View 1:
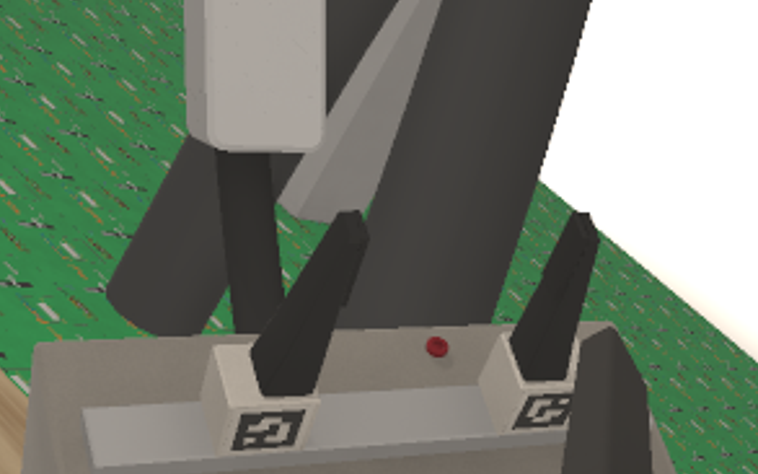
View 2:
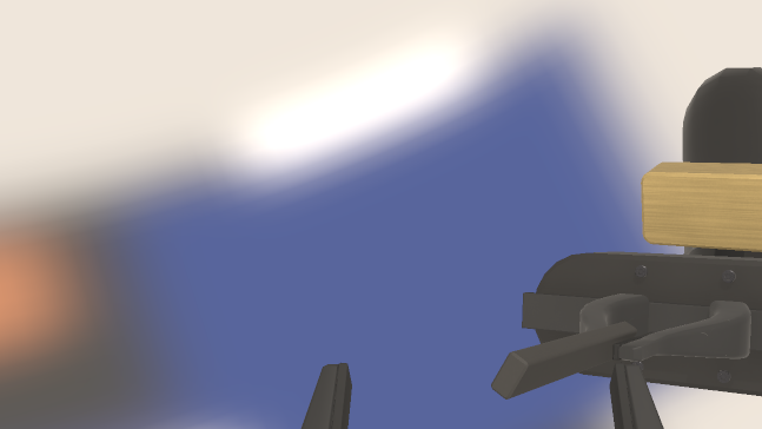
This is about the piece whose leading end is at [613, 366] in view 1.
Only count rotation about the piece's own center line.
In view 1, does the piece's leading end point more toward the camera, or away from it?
away
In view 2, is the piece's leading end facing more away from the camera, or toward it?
toward
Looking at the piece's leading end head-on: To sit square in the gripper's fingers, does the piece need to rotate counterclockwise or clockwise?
counterclockwise
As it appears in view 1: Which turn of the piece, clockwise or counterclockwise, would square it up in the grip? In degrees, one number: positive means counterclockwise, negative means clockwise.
-29
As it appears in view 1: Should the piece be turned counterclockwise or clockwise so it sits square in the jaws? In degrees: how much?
clockwise, 29 degrees
